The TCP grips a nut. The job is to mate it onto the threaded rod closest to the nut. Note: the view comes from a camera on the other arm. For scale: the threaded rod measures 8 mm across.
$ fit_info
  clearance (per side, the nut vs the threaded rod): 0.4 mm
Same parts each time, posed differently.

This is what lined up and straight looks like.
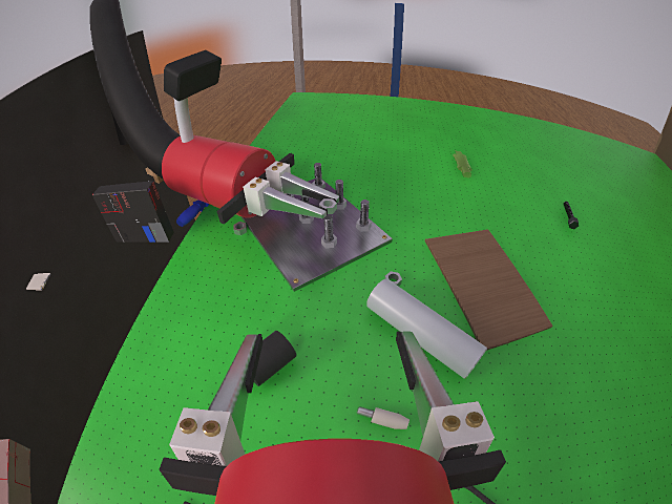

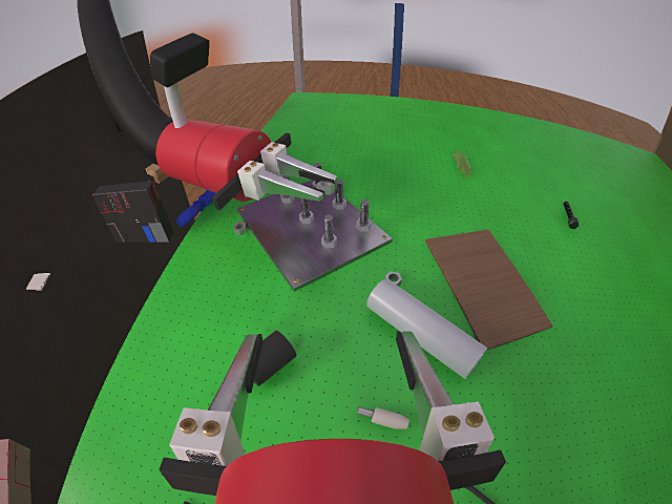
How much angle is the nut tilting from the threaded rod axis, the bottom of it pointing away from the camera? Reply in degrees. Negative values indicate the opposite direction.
-11
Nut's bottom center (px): [325, 191]
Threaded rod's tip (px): [328, 217]
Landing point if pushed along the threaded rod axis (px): [326, 216]

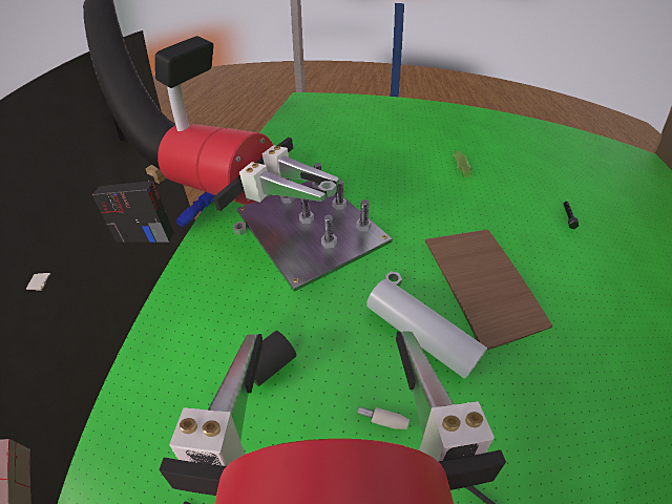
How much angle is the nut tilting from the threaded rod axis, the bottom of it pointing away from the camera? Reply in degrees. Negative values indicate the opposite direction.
+1
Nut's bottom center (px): [327, 192]
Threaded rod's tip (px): [328, 217]
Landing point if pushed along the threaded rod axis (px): [328, 217]

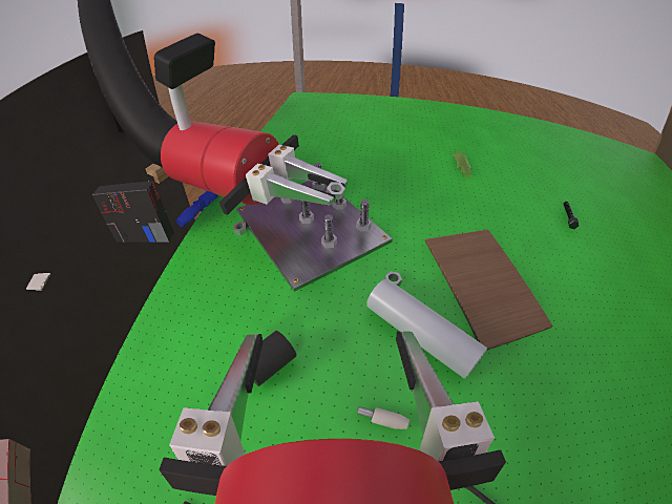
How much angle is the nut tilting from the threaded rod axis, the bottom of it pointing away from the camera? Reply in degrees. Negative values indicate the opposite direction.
+14
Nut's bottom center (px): [335, 193]
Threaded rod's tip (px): [328, 217]
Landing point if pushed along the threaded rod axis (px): [335, 219]

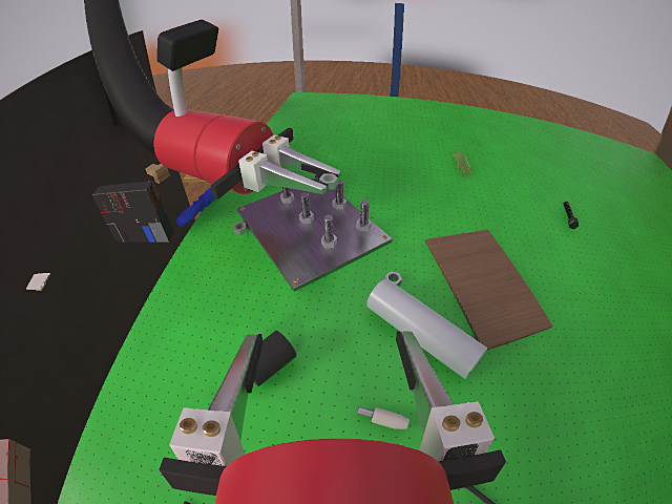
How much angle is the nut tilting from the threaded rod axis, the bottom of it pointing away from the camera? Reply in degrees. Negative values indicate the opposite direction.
+2
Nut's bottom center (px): [328, 185]
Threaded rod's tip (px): [328, 217]
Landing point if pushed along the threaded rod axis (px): [329, 217]

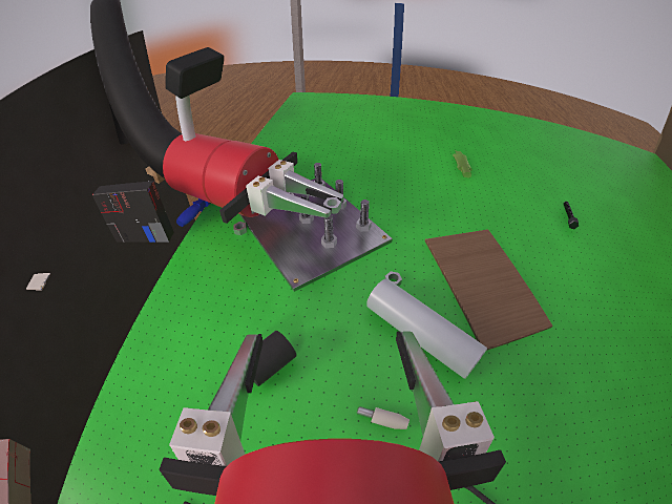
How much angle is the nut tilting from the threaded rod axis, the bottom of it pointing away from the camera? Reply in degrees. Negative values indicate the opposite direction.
+5
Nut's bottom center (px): [332, 208]
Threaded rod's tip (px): [328, 217]
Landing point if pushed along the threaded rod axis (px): [332, 218]

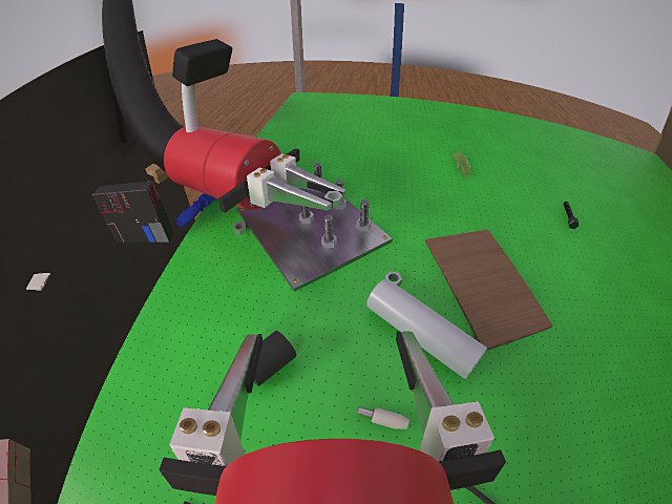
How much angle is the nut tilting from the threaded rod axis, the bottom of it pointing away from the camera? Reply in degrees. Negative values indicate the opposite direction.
+4
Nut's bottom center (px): [333, 202]
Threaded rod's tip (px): [328, 217]
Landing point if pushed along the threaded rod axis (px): [334, 219]

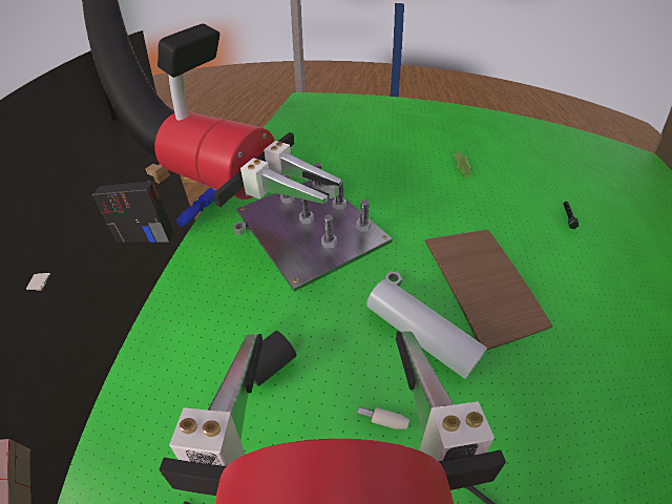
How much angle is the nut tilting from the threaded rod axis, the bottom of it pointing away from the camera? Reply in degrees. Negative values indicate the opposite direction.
-13
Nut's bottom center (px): [330, 195]
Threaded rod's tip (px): [328, 217]
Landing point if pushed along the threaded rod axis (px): [331, 219]
